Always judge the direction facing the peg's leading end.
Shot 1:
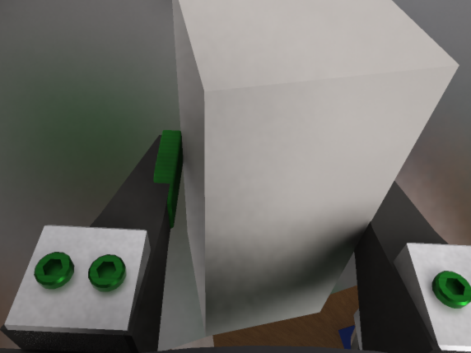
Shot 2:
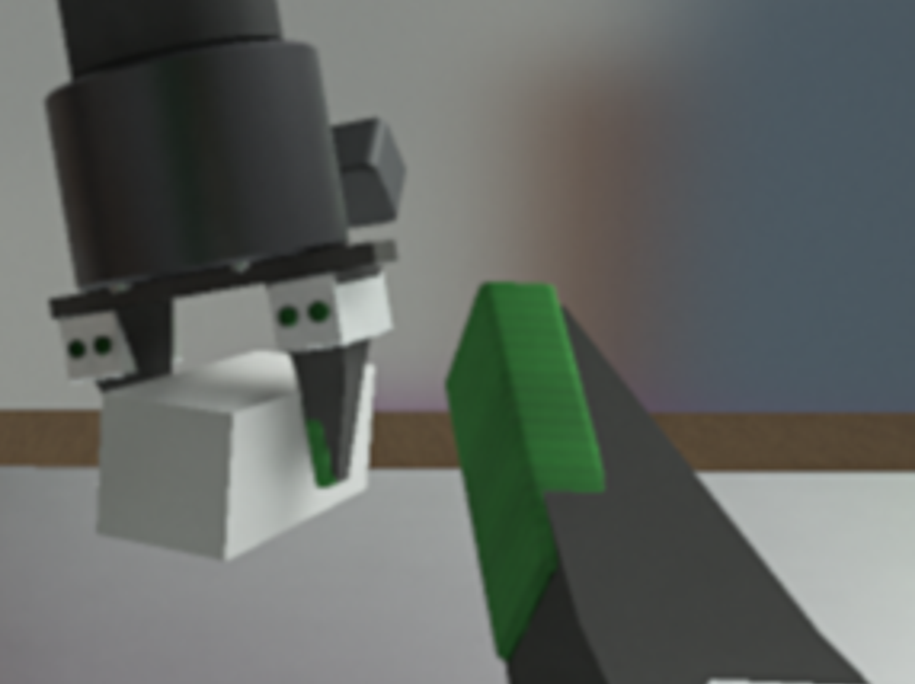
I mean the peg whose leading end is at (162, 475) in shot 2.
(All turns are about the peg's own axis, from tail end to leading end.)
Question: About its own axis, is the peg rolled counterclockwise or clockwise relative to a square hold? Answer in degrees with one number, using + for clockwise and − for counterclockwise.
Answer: 14

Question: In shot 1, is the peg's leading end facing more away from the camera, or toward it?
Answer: Away
